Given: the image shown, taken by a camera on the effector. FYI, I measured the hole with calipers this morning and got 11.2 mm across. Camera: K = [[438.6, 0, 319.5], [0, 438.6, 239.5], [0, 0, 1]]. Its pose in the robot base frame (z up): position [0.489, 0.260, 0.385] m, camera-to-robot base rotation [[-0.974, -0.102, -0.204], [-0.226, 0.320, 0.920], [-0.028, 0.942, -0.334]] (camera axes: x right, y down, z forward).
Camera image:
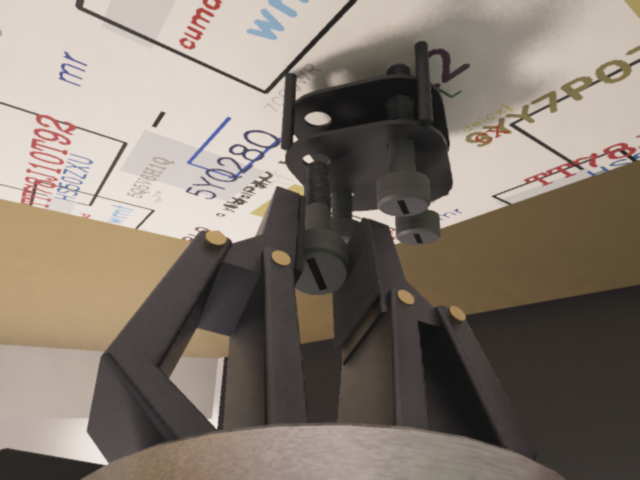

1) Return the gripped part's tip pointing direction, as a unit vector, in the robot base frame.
[-0.09, 0.52, -0.85]

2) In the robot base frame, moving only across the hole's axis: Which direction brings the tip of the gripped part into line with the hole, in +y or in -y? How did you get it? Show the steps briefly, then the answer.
Move right ≈ -0.4 mm, along [-0.98, -0.20, 0.00]
Move away from the camera ≈ 1.5 mm, along [-0.20, 0.98, 0.00]
y: -0.4 × -0.2 + 1.5 × 0.98 = 1.6 mm
=> +y

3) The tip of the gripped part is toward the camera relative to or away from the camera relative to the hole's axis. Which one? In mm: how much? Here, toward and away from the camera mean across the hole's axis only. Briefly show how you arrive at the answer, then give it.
Tip at (317, 171), hole at (316, 161)
Gap along the axis ≈ 5.4 mm
Pushed straight in, it lands at (317, 159)
Its miss has a component of 1.9 px toward the camera
Scale that way ≈ 1.26 px/mm
Offset = 1.9 / 1.26 = 1.5 mm
=> 1.5 mm toward

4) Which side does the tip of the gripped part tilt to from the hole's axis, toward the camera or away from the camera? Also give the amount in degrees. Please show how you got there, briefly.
If it were straight, the gripped part would be seen about 62° from end-on
It's seen about 30° from end-on
Its tail end leans 62 - 30 = 32° toward the camera, so its tip points away from the camera
=> 32 deg away

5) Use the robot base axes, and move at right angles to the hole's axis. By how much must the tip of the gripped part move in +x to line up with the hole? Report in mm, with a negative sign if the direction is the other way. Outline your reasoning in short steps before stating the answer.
Move right ≈ -0.4 mm, along [-0.98, -0.20, 0.00]
Move away from the camera ≈ 1.5 mm, along [-0.20, 0.98, 0.00]
x: -0.4 × -0.98 + 1.5 × -0.2 = 0.1 mm
=> 0.1

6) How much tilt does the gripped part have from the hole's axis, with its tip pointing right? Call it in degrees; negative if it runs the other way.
-1

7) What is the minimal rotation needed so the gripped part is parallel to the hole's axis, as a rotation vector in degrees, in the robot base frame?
[-32, -6, 0]
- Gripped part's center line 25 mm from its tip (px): (317, 206)
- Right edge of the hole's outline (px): (330, 161)
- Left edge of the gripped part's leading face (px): (305, 170)
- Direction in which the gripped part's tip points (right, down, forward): [-0.01, -0.62, 0.78]
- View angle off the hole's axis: 60 deg
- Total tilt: 32 deg
